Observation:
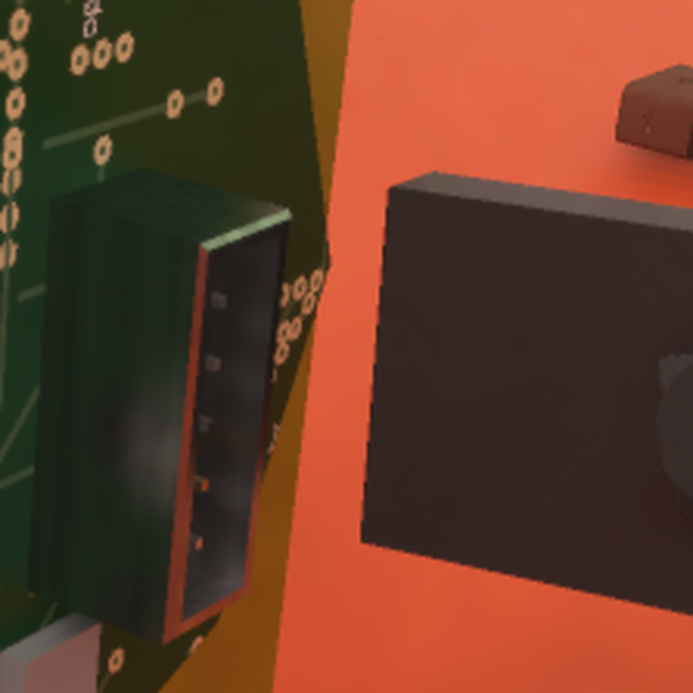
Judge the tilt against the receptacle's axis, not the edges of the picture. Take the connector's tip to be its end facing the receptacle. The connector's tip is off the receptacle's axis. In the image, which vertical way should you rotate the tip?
Up
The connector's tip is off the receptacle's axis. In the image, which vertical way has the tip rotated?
Down
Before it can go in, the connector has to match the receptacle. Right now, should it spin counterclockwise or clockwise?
counterclockwise
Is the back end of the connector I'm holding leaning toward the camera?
No.
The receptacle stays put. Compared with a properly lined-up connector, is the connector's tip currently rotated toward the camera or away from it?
The tip is rotated 2° toward the camera.
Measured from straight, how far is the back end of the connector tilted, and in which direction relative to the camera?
2°, away from the camera
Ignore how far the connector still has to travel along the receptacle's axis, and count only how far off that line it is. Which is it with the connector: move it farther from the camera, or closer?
Move it closer to the camera, 10.5 mm.
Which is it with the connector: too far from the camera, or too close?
Too far from the camera, 10.5 mm.
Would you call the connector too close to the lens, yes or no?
No
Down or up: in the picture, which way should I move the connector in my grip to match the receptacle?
down
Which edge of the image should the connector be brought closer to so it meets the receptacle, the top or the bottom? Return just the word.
bottom
